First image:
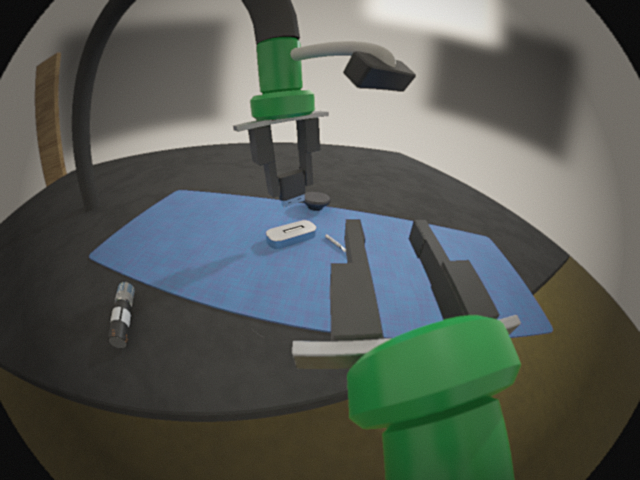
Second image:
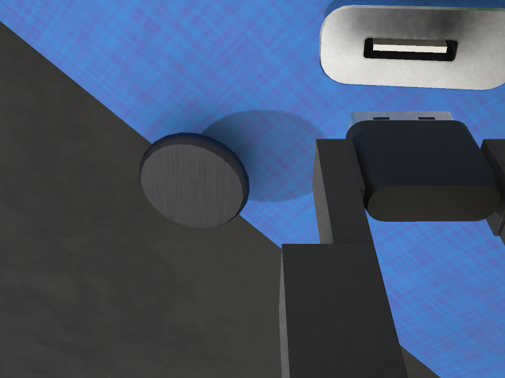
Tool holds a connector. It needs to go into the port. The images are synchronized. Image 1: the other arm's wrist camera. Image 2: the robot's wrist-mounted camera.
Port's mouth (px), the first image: x=293, y=228
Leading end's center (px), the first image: x=293, y=202
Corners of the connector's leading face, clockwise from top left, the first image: x=281, y=205, x=302, y=198, x=305, y=200, x=284, y=207
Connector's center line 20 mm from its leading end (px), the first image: x=291, y=188
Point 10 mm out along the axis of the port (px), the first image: x=294, y=221
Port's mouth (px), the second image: x=409, y=49
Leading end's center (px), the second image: x=398, y=121
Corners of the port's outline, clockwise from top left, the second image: x=365, y=37, x=458, y=40, x=454, y=61, x=363, y=58
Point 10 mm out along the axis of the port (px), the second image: x=411, y=62
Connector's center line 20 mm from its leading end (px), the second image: x=414, y=159
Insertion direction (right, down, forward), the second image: [0.17, -0.61, 0.77]
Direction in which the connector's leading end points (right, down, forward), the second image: [0.00, -0.62, 0.78]
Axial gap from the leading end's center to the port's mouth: 31.5 mm
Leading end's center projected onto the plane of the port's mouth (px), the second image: x=394, y=75
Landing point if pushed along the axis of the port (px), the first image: x=292, y=224

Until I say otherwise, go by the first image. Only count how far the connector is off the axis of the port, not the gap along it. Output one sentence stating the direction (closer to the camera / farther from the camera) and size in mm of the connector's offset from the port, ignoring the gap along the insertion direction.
The connector is 10.1 mm farther from the camera.

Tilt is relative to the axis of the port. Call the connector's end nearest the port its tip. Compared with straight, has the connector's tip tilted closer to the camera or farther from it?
Farther from the camera.

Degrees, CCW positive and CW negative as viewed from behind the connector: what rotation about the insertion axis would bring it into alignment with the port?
2°

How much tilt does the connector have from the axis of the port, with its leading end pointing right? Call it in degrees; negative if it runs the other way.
9

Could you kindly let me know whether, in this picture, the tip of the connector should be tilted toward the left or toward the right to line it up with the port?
The tip should be tilted toward the left.
